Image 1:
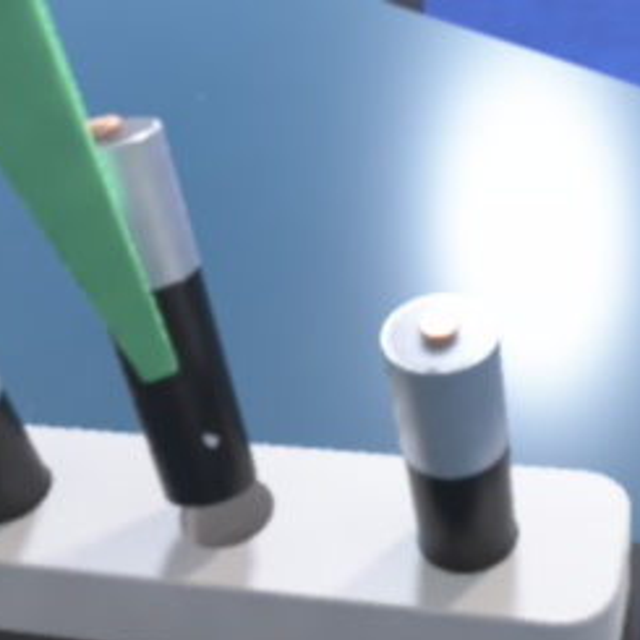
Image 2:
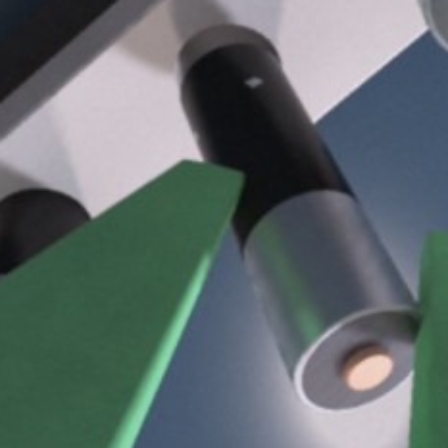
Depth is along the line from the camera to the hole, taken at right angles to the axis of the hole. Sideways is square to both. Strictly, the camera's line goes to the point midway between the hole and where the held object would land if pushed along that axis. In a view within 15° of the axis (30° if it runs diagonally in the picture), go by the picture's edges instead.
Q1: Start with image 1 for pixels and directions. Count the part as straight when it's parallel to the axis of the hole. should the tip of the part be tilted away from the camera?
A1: yes
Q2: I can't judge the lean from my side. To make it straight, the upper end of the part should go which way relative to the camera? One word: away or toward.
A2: toward
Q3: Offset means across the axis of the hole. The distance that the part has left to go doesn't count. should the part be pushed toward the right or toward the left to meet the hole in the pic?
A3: toward the right
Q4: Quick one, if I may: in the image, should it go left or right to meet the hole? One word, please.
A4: right
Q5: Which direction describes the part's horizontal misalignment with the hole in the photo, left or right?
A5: Left
